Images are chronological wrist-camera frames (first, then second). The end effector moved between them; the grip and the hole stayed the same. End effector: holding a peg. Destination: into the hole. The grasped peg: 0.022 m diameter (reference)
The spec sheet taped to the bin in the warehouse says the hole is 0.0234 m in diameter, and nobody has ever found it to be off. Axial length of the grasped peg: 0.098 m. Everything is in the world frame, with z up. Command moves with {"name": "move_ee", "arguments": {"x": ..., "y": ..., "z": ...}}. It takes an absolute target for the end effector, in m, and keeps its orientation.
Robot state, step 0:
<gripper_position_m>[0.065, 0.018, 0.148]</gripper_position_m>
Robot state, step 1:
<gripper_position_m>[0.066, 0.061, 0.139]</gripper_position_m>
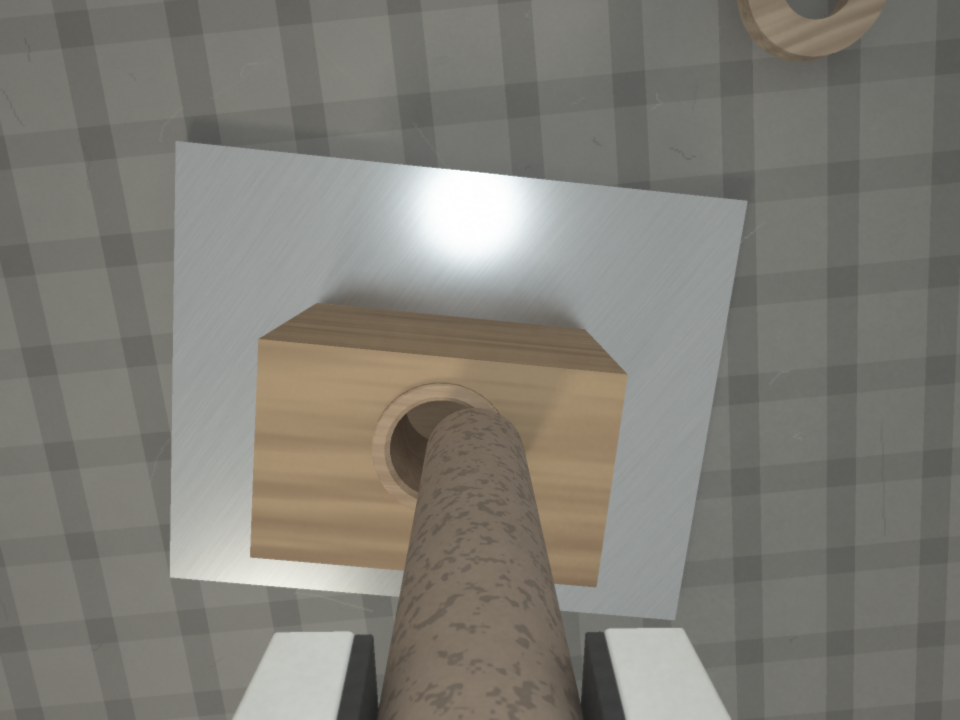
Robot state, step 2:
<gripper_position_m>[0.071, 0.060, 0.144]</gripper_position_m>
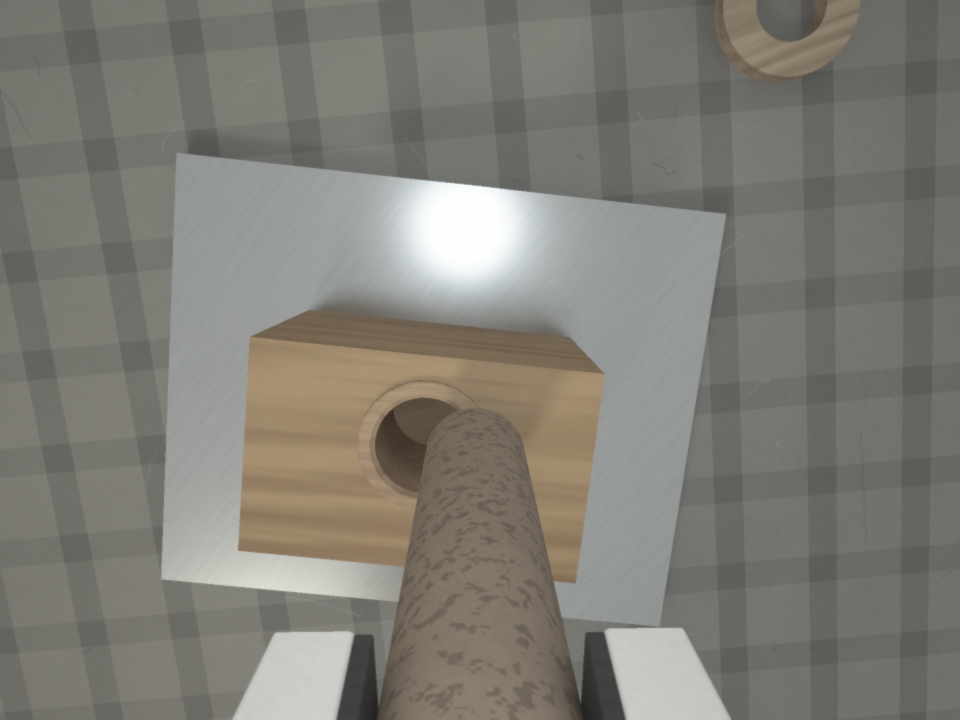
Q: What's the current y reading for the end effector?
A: 0.060 m
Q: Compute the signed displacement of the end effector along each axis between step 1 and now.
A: [0.005, -0.001, 0.005]
